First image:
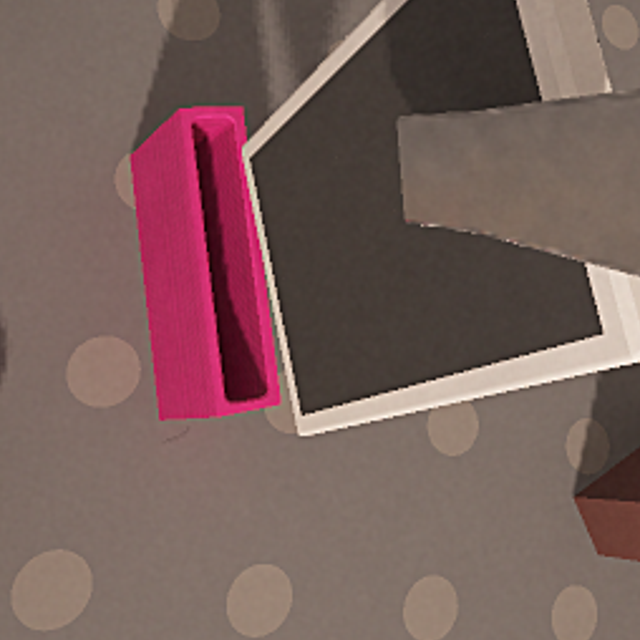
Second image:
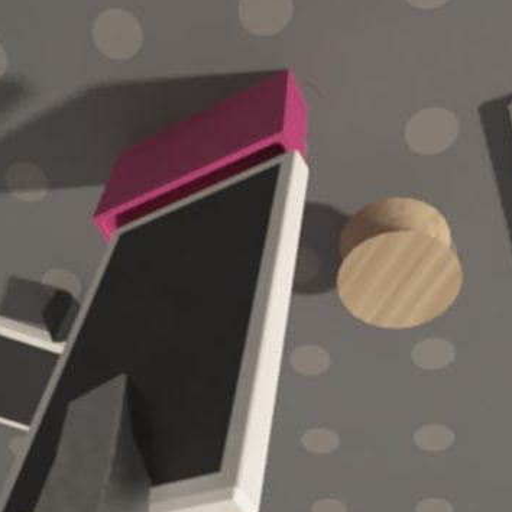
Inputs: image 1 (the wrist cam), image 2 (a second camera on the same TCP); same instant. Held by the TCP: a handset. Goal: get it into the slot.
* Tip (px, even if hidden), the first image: [284, 285]
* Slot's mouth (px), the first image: [230, 255]
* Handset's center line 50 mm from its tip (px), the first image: [385, 225]
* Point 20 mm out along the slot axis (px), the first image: [262, 240]
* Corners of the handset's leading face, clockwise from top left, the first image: [245, 152], [269, 150], [326, 423], [301, 430]
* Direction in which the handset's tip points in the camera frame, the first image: [-0.52, 0.30, 0.80]
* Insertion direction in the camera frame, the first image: [-0.55, 0.22, 0.81]
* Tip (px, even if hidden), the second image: [205, 200]
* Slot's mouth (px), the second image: [192, 196]
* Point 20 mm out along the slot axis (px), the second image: [184, 231]
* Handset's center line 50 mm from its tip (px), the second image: [169, 318]
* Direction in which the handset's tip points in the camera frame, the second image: [0.23, -0.66, 0.71]
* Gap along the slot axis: 17.0 mm
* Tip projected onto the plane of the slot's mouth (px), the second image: [212, 171]
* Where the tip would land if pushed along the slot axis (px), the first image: [256, 295]
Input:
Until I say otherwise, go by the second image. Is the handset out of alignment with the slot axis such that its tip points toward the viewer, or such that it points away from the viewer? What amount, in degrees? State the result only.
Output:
Toward, 4°
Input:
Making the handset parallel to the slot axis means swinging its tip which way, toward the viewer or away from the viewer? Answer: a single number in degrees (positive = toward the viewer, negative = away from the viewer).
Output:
-4
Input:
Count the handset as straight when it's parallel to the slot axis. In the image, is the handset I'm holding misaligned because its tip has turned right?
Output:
Yes
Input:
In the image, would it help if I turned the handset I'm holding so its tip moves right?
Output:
No
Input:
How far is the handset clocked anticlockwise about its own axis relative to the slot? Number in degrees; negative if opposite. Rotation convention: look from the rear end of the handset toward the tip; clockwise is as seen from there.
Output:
2
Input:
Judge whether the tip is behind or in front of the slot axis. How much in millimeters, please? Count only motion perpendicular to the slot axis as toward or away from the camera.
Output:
In front, 9.5 mm
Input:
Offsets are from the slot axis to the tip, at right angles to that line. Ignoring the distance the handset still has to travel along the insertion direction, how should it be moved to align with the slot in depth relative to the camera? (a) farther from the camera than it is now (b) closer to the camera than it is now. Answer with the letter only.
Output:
a
